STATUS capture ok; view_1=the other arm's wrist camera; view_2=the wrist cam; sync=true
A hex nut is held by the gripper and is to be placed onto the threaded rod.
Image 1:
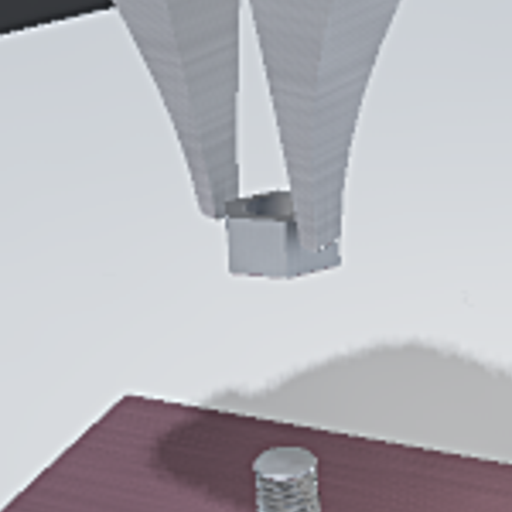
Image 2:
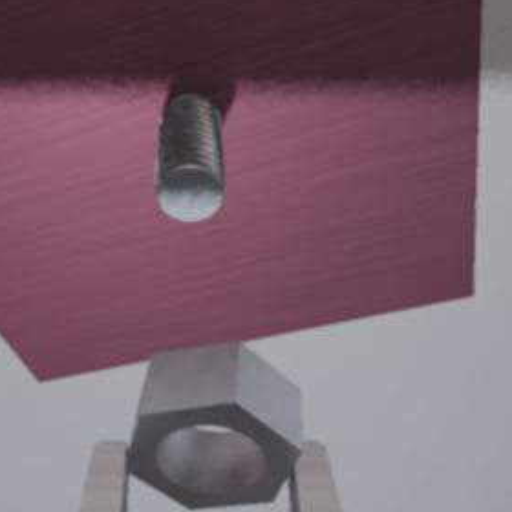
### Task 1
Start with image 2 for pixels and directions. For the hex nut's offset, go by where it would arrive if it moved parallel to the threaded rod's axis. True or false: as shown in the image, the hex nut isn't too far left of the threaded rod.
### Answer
True

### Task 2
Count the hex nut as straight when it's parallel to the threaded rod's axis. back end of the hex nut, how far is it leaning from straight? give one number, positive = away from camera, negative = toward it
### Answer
-6°

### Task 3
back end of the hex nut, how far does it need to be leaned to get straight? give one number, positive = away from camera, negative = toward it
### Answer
+6°

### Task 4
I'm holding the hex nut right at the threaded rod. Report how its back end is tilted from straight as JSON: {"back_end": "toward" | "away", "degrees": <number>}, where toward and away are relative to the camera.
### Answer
{"back_end": "toward", "degrees": 6}

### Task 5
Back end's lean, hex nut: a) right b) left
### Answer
b

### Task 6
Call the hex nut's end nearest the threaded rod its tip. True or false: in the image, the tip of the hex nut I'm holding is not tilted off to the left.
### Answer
True
